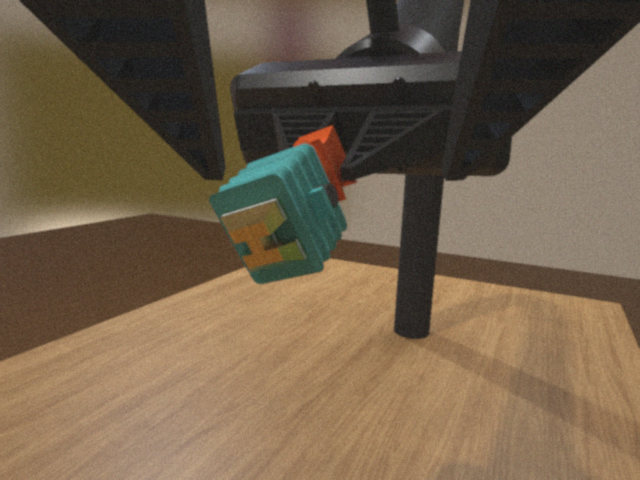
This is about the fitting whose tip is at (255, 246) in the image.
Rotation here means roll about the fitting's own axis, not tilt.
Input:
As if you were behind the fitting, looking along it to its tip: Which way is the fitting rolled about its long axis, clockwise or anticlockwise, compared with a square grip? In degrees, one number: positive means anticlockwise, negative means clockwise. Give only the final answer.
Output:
-19
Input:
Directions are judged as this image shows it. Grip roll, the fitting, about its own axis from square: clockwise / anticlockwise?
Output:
Anticlockwise
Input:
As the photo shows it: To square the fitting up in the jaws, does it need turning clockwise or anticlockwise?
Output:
Clockwise
